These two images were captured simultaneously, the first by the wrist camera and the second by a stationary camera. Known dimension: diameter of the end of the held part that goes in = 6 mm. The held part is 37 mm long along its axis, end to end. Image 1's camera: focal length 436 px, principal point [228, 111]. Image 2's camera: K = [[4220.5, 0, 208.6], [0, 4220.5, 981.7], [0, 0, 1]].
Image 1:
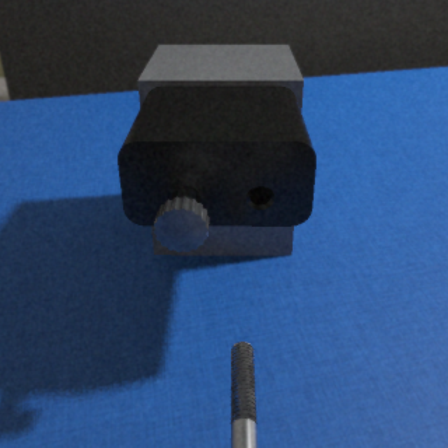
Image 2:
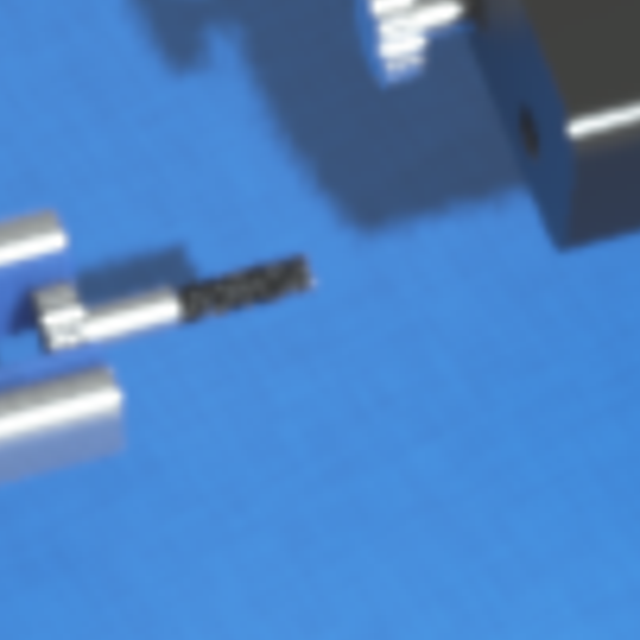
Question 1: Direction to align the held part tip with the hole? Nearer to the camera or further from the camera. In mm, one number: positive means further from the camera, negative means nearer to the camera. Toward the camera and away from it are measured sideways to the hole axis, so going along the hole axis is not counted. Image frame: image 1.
-27
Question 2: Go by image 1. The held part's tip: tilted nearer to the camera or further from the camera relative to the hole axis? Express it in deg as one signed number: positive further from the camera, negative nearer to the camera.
0
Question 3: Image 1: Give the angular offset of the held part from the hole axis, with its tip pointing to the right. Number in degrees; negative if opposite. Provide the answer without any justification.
0
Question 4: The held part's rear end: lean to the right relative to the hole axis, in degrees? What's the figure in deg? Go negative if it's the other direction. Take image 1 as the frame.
0
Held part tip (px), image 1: [242, 349]
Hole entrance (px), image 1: [260, 198]
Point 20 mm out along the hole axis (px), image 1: [264, 244]
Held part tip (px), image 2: [308, 272]
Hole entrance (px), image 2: [528, 132]
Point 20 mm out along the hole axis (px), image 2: [381, 170]
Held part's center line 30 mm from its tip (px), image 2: [95, 327]
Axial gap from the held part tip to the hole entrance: 28 mm
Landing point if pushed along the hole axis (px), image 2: [503, 221]
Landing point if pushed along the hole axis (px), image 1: [240, 269]
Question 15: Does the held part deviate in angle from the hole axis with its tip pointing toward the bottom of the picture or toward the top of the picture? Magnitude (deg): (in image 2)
0°
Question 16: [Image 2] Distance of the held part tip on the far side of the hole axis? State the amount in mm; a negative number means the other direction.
26
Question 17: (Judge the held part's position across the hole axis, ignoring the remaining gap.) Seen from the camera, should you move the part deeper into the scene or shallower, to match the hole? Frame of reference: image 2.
Shallower
